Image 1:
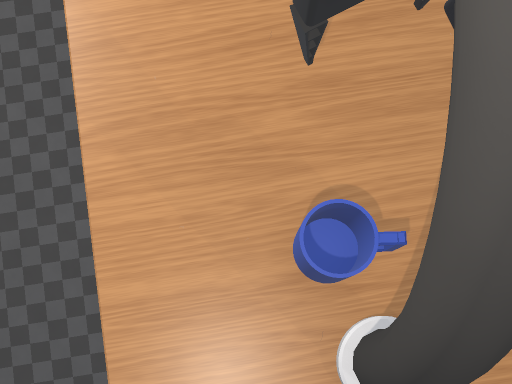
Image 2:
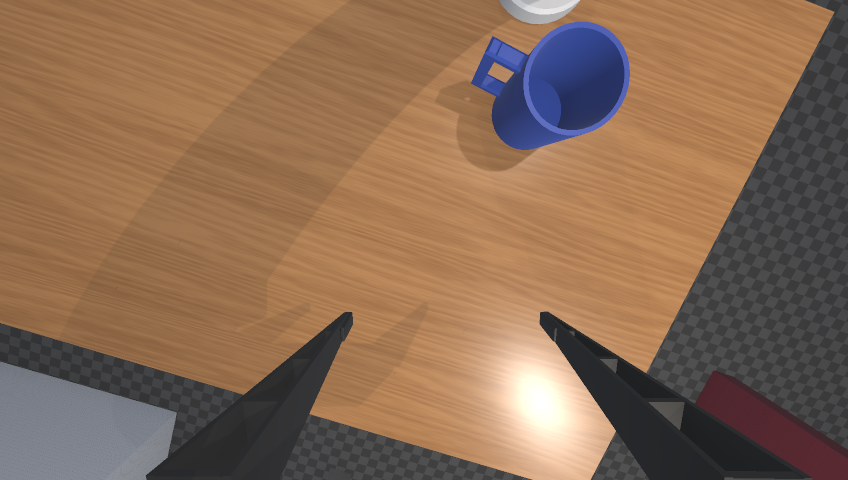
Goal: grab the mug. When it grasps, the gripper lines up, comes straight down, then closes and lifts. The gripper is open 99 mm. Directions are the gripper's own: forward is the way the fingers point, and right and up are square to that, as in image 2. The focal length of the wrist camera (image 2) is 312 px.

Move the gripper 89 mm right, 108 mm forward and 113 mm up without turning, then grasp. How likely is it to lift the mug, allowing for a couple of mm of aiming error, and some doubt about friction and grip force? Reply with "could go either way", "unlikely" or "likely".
could go either way
